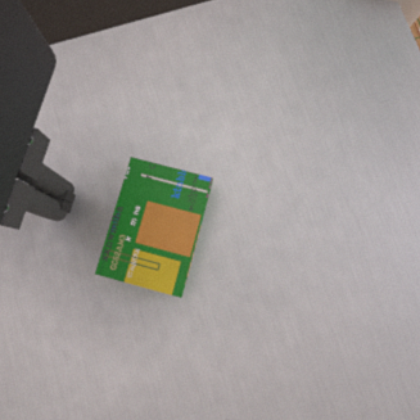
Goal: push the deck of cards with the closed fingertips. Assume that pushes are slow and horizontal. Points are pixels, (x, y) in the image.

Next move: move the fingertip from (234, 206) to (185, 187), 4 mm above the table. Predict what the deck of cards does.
It slides, and turns counterclockwise by about 25° (seen from above).
